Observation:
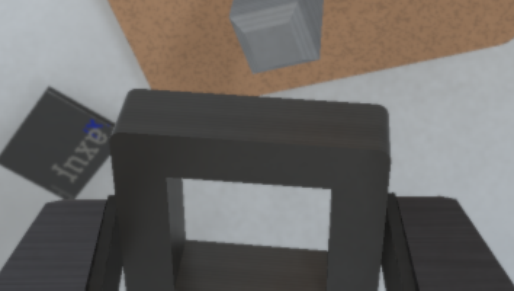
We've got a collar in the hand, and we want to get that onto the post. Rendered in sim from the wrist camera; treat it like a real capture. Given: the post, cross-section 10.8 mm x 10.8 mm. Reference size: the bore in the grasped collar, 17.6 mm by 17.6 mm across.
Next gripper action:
Twist the collar 19° anticlockwise, as seen from its back end. Then push it straight on.
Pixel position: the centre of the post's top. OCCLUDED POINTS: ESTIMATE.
(273, 46)
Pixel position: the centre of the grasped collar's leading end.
(256, 192)
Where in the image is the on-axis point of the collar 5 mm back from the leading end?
(251, 225)
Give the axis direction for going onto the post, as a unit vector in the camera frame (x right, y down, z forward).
[0.09, -0.48, 0.87]
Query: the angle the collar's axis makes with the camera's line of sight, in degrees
45
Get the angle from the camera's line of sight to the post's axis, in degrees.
36
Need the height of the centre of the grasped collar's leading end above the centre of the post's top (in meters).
0.0286
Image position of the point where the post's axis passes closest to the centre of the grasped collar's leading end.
(252, 189)
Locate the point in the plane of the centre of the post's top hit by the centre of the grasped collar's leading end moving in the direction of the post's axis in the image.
(276, 48)
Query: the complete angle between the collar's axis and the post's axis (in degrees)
0
